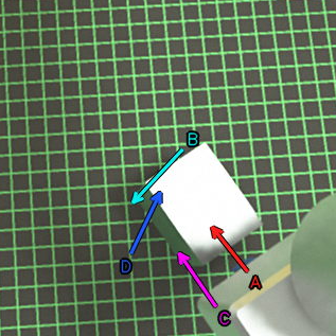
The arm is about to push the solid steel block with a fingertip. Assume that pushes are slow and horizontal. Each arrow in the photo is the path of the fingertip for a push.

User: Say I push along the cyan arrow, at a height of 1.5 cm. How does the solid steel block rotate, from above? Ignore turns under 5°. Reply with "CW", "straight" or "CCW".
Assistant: CCW
